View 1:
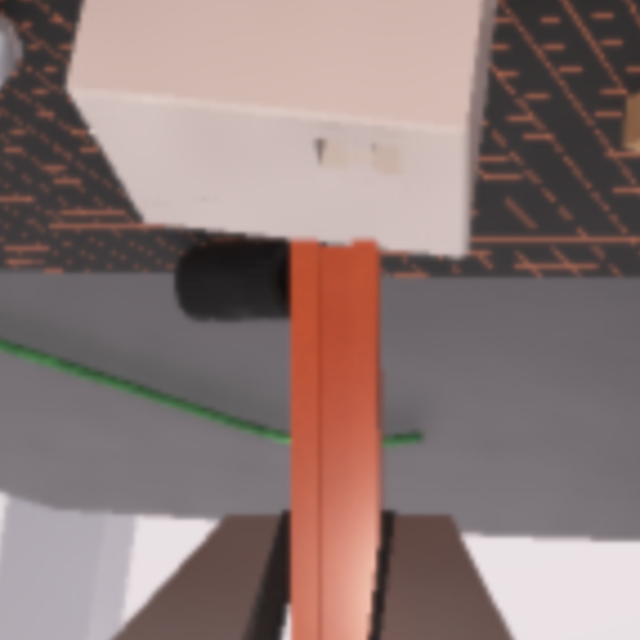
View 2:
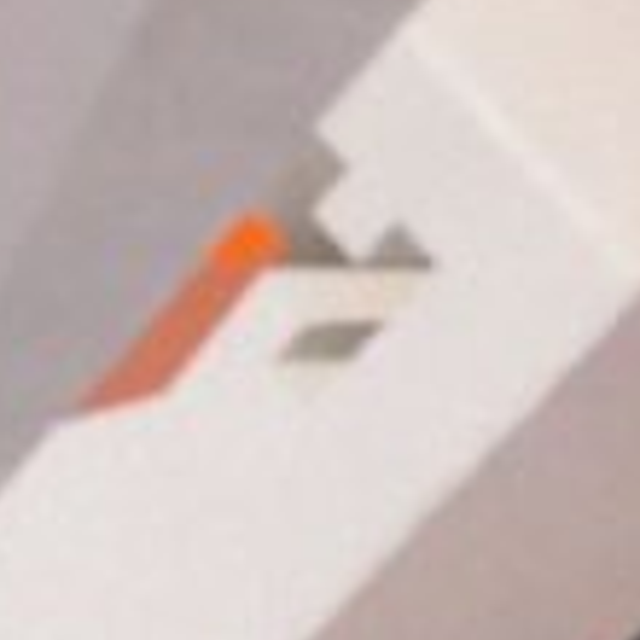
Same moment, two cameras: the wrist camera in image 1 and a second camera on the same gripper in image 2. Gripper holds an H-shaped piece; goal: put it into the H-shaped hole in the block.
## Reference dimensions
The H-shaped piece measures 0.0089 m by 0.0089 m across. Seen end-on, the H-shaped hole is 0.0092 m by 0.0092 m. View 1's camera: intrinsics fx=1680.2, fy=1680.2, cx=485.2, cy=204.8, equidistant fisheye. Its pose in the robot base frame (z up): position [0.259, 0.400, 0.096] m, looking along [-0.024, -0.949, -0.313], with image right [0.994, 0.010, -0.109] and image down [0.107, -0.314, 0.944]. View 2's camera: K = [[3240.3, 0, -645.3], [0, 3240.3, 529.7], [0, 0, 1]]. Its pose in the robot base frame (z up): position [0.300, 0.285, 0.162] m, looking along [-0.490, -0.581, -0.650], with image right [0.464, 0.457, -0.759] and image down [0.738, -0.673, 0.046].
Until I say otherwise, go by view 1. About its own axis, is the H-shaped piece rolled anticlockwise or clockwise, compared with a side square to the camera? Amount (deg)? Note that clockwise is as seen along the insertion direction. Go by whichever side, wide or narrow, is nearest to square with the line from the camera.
Anticlockwise, 4.6°
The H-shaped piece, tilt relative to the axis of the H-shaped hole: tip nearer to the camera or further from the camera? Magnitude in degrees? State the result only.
Nearer, 3.8°
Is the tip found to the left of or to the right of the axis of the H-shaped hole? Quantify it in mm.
Left, 1 mm
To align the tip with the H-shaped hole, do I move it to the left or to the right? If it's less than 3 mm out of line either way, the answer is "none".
none
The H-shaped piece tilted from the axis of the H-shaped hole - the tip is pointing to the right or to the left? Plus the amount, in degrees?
Left, 7.5°
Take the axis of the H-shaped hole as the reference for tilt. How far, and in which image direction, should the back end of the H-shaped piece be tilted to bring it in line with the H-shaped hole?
7.5° to the left
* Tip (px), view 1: (337, 249)
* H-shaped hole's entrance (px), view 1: (358, 156)
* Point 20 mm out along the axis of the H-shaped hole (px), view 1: (334, 334)
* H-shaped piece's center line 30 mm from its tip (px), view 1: (337, 530)
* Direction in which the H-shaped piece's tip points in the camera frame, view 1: [-0.01, -0.97, 0.24]
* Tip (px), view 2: (155, 250)
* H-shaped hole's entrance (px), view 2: (308, 267)
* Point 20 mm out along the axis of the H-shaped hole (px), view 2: (30, 264)
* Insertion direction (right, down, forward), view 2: [0.76, -0.05, 0.65]
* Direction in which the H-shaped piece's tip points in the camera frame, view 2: [0.73, -0.19, 0.66]
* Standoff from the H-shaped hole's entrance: 11 mm
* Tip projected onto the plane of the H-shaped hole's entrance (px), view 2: (297, 252)
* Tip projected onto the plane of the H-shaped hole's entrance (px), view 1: (350, 156)
